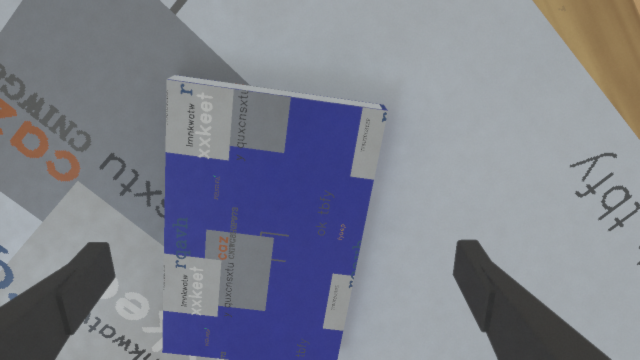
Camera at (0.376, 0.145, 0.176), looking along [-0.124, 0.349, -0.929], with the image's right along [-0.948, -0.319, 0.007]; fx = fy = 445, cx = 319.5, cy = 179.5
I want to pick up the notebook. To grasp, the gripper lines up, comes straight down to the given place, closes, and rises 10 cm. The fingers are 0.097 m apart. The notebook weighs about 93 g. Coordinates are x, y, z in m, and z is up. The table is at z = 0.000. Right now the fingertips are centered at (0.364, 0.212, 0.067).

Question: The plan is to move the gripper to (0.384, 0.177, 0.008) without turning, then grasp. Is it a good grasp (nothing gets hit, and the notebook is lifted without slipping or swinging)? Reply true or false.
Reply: false

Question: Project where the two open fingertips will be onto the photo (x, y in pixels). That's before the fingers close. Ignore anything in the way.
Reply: (138, 82) and (398, 81)

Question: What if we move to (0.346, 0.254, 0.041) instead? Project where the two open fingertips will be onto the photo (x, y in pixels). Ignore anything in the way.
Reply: (172, 327) and (430, 325)

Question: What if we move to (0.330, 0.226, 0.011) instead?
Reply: (244, 237) and (474, 236)

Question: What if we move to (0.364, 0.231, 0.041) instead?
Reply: (135, 264) and (410, 263)
